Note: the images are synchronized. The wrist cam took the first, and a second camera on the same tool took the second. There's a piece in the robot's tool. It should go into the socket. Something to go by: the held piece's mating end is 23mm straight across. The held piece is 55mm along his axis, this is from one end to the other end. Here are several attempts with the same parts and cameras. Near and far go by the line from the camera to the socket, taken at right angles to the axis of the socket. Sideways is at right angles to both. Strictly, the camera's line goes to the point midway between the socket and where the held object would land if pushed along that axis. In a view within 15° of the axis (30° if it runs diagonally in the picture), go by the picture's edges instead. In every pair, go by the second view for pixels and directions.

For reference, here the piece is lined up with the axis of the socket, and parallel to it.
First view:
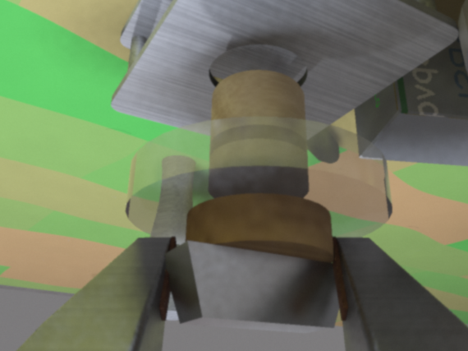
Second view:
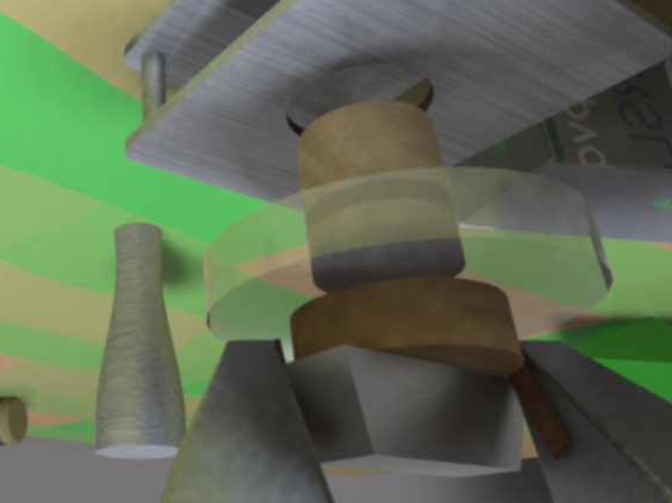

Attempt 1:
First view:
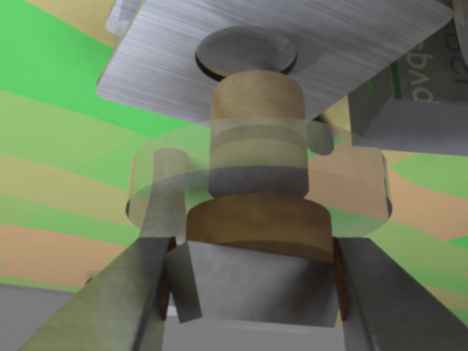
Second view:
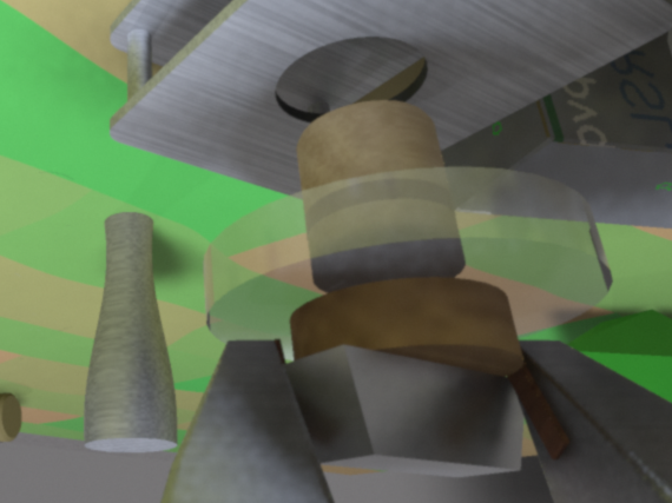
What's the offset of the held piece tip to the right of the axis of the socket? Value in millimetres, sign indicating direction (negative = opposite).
0.8

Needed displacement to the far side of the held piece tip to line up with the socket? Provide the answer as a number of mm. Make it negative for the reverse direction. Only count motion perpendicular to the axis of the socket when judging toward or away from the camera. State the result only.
-6.3

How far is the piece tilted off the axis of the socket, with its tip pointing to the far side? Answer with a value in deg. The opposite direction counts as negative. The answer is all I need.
0.0

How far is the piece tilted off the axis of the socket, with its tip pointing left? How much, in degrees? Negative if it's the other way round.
0.0

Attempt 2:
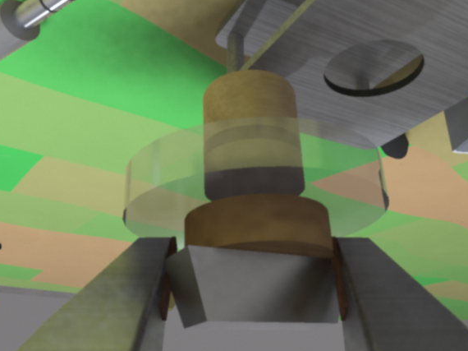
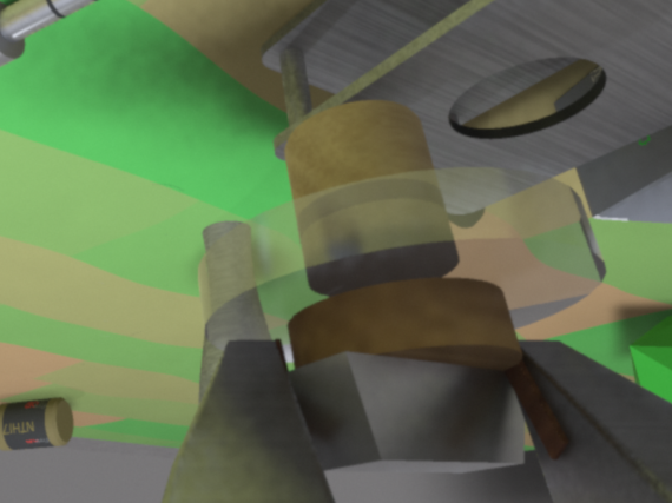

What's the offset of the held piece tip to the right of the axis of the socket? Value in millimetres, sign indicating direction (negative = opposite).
-28.3

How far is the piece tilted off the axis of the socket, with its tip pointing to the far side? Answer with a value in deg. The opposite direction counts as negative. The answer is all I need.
-1.2

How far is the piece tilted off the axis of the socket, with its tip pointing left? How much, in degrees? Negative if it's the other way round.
1.7

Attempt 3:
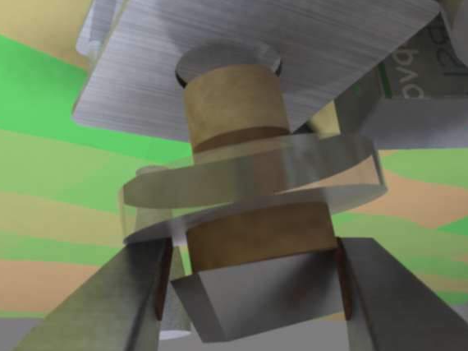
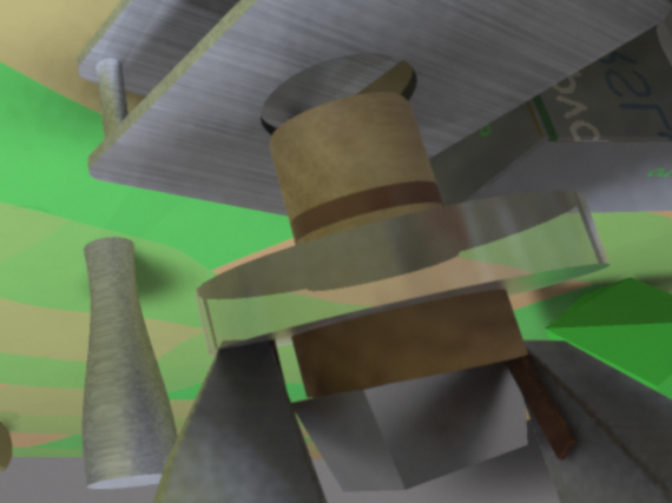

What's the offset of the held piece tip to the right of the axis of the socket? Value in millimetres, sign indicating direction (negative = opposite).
-0.9

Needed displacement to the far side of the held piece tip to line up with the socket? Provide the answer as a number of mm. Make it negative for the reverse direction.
-2.1

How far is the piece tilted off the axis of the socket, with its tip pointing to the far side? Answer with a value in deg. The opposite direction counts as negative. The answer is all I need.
-11.9

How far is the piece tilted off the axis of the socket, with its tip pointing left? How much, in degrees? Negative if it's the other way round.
0.6

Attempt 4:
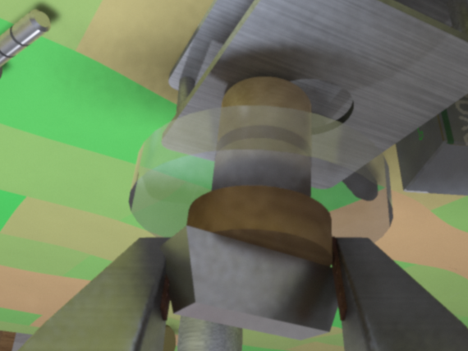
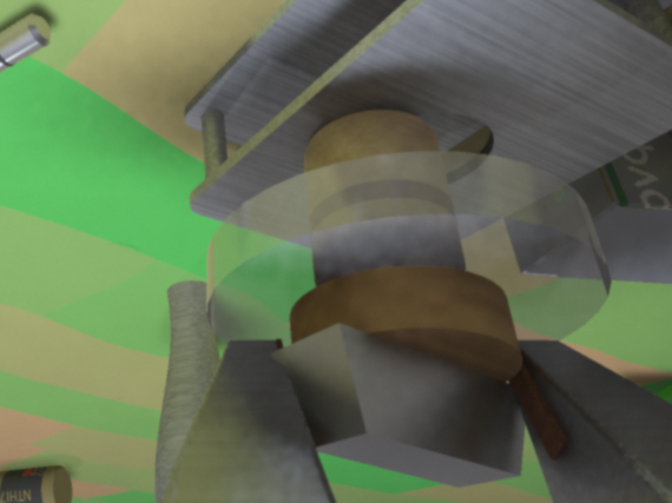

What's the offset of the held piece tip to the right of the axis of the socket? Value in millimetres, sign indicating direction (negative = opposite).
-8.1

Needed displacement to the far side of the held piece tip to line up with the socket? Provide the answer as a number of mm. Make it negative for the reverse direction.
7.3

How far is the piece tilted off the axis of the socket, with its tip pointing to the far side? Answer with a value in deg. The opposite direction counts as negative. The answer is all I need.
2.4

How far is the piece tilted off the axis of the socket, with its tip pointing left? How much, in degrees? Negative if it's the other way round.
-2.6
